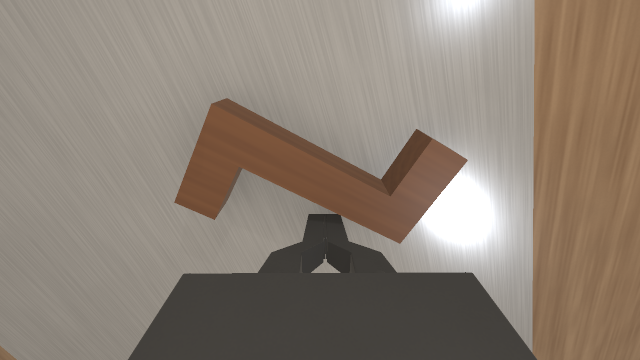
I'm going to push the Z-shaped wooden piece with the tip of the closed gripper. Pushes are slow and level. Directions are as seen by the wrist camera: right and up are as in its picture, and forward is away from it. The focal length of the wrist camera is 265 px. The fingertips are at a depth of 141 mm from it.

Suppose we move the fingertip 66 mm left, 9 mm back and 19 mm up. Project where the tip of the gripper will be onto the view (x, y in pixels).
[192, 189]

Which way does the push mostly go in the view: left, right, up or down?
left

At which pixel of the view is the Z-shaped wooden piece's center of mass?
[316, 173]

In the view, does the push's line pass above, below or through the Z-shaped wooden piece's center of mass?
Below it

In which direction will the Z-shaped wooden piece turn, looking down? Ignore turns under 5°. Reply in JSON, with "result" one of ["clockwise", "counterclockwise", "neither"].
{"result": "clockwise"}
